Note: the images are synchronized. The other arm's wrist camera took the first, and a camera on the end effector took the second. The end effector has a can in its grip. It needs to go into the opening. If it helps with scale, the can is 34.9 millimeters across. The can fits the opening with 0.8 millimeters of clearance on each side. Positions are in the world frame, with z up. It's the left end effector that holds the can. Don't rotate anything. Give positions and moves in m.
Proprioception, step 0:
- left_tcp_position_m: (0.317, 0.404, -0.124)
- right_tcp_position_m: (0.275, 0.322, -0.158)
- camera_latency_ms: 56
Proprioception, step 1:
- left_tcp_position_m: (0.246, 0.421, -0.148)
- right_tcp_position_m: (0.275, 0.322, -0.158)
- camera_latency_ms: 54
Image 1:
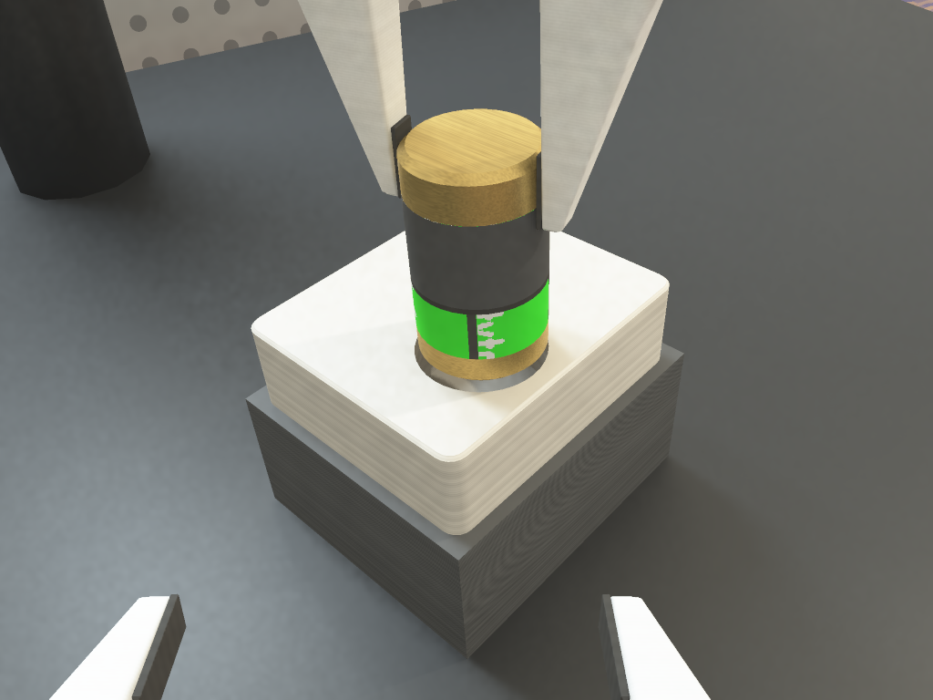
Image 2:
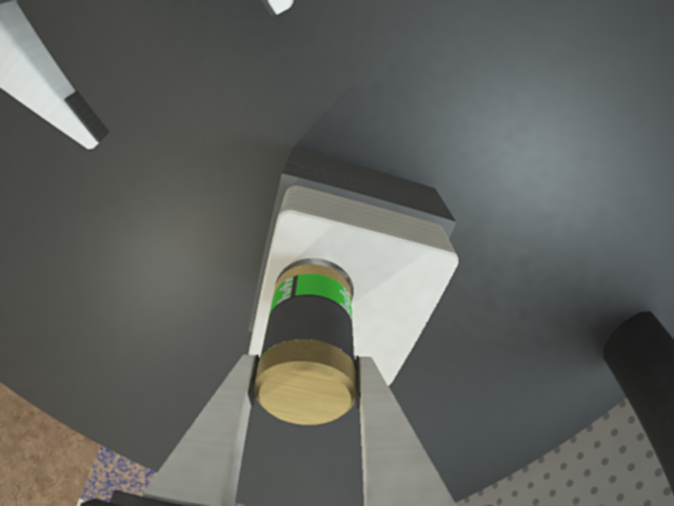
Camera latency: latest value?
54 ms

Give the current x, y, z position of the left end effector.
(0.246, 0.421, -0.148)

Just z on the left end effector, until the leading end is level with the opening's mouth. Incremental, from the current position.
(0.000, 0.000, -0.002)
